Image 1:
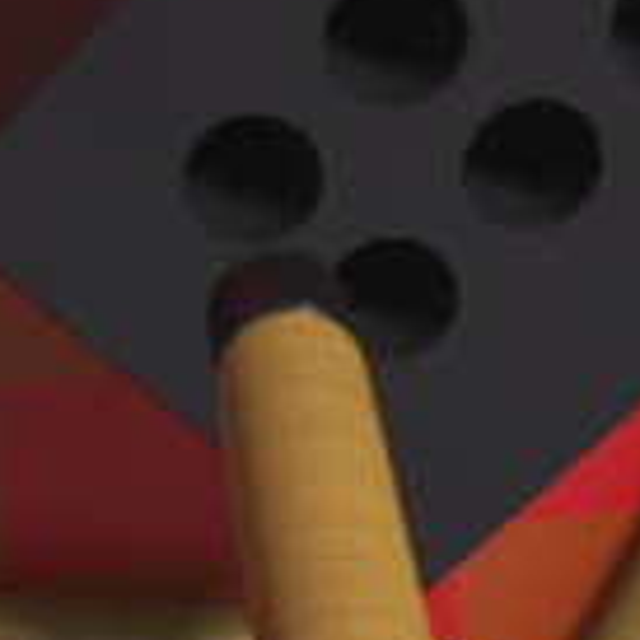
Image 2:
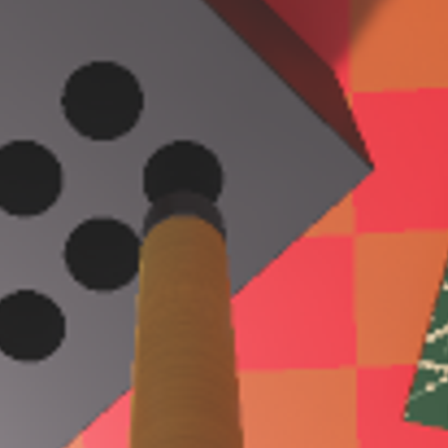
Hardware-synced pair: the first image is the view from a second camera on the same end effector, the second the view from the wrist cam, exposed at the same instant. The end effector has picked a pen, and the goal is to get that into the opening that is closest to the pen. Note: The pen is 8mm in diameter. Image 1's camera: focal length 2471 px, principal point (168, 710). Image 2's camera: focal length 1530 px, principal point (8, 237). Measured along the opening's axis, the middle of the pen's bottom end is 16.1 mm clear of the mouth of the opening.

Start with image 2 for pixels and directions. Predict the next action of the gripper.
It's lined up and straight, so slide it straight in.
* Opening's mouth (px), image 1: (252, 181)
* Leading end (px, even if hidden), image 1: (275, 306)
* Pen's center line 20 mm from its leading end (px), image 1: (312, 493)
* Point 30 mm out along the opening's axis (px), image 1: (300, 427)
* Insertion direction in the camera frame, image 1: [-0.06, -0.60, 0.80]
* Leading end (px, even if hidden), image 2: (183, 227)
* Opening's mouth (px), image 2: (182, 179)
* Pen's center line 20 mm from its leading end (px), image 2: (184, 304)
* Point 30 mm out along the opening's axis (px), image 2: (184, 280)
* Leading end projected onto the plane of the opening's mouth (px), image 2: (183, 178)
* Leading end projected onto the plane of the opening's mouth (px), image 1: (252, 184)
